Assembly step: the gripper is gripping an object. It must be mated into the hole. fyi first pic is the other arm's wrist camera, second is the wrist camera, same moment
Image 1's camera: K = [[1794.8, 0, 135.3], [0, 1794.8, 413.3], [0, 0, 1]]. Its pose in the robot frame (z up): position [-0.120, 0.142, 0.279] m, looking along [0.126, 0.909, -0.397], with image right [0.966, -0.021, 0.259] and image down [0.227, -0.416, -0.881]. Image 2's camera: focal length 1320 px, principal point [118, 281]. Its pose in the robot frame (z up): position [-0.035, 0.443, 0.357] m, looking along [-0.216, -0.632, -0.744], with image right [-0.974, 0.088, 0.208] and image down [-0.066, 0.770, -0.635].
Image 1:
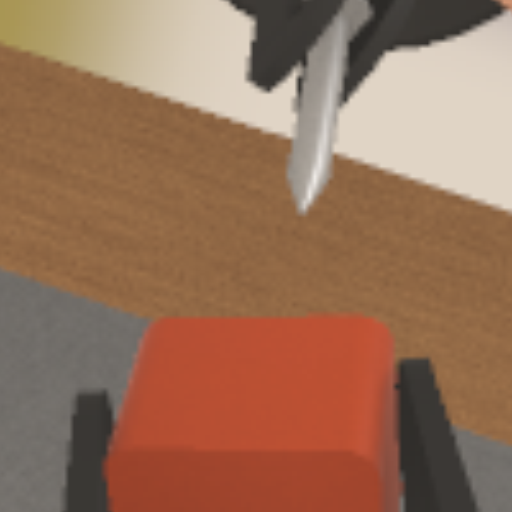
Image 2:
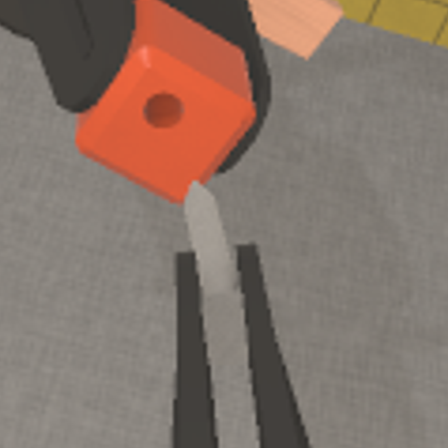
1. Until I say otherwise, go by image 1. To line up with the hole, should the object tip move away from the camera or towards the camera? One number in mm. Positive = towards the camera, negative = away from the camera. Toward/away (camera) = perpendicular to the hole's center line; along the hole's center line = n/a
-2.5
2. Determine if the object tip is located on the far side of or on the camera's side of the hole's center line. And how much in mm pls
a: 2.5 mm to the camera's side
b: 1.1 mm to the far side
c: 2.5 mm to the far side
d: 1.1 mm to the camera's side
a
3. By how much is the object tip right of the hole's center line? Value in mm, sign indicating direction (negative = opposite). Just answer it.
-2.8
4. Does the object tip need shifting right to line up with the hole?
Yes
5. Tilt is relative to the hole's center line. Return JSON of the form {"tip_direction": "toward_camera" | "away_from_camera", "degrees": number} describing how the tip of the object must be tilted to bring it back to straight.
{"tip_direction": "toward_camera", "degrees": 5}
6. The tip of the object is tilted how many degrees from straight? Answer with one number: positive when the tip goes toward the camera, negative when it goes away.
-5°
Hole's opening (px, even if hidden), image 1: [302, 371]
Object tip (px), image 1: [302, 211]
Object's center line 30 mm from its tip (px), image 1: [326, 59]
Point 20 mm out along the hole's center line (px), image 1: [322, 258]
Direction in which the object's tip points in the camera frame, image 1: [-0.16, 0.66, -0.74]
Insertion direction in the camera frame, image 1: [-0.17, 0.58, -0.79]
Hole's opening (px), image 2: [163, 111]
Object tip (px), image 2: [194, 182]
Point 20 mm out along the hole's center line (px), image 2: [168, 176]
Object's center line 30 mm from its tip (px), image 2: [220, 292]
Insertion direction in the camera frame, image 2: [-0.01, -0.58, 0.82]
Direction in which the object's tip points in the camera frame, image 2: [-0.05, -0.51, 0.86]
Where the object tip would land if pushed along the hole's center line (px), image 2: [186, 102]
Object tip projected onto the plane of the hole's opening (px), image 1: [276, 343]
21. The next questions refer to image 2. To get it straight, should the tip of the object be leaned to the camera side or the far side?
Lean it 4° to the camera side.
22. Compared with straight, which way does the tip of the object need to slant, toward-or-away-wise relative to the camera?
Toward the camera
